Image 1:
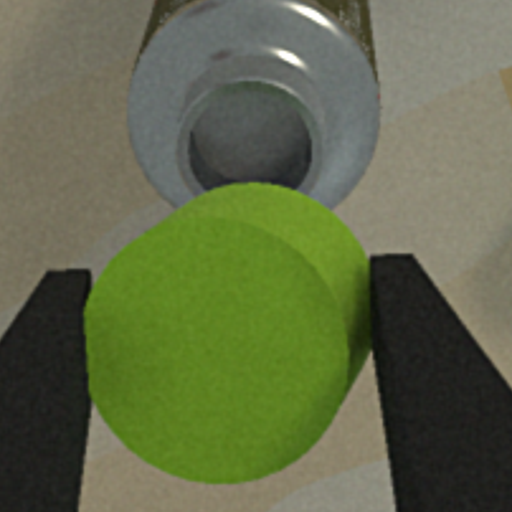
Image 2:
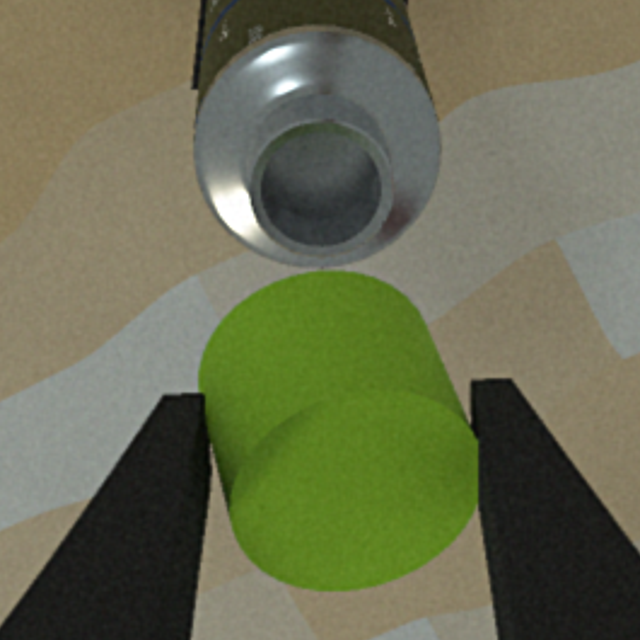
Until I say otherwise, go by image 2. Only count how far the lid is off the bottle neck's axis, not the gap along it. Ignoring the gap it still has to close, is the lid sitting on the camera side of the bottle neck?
No
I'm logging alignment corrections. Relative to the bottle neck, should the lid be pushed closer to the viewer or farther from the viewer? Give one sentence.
It should be pushed closer to the viewer.
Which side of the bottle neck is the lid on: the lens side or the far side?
the far side
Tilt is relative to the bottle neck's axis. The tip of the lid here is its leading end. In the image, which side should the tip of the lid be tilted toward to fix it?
Right
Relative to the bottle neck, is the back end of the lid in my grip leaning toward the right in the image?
Yes
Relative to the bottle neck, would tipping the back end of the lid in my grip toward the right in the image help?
No
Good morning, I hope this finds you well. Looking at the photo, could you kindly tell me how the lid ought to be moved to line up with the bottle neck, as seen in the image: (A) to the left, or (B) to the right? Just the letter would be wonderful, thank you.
B
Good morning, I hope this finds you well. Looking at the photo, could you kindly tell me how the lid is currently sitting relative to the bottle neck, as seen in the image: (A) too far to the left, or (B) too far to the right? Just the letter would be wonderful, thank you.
A
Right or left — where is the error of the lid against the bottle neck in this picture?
Left
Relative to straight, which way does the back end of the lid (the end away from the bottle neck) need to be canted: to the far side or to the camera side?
Camera side
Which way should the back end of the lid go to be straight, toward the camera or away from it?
Toward the camera, by 11°.
